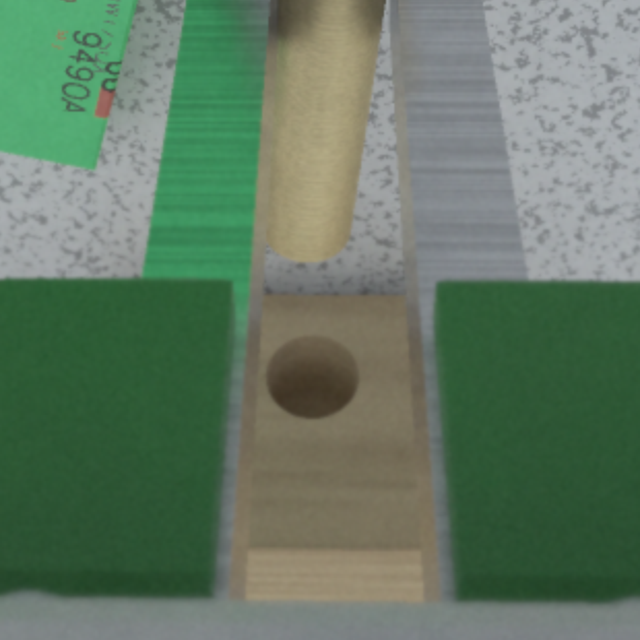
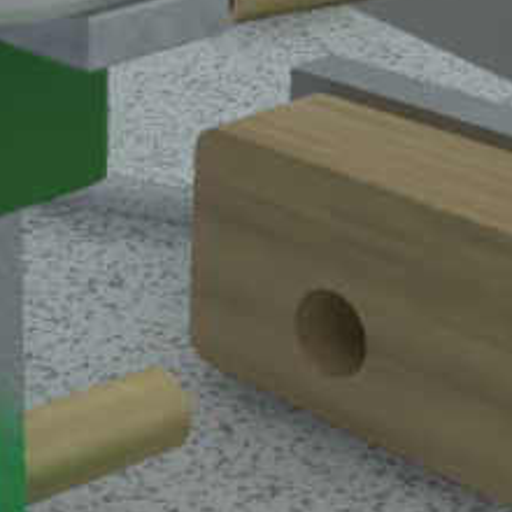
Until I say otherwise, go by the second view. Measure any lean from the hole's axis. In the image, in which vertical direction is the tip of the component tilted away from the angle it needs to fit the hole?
Down
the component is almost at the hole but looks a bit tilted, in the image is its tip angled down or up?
its tip is angled down.
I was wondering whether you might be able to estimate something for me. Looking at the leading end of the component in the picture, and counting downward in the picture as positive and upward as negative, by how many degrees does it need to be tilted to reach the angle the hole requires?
-3°
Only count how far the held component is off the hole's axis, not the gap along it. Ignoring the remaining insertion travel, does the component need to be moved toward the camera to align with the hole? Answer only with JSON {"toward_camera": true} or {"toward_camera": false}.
{"toward_camera": false}
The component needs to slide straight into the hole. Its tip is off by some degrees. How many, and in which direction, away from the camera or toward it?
4 degrees, toward the camera.
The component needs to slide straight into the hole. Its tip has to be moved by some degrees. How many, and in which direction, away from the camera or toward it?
4 degrees, away from the camera.
